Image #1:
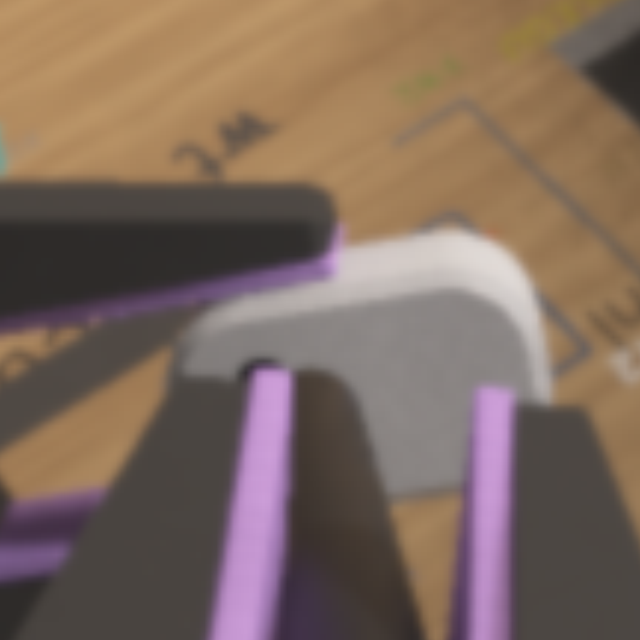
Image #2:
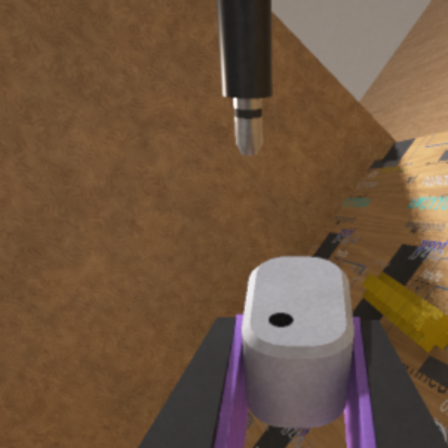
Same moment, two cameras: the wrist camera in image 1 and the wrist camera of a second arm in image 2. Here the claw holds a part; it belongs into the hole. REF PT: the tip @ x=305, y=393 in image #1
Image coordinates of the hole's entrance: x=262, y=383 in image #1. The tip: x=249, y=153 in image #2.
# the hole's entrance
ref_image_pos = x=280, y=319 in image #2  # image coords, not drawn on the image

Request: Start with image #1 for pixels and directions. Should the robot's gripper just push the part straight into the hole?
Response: Not yet. Swing the part's rear end 5 degrees left, pivoting on its tip. Shift the part 4.5 mm left and 5.1 mm down in the image. Then push it straight in.
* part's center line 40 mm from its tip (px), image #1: x=341, y=592
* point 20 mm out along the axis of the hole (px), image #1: x=239, y=456
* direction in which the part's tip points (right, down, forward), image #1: [-0.08, -0.32, 0.94]
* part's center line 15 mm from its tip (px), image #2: x=244, y=18
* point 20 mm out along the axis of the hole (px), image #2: x=280, y=193
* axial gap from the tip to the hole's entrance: 23.2 mm
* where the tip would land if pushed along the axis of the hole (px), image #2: x=255, y=300
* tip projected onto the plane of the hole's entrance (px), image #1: x=322, y=315
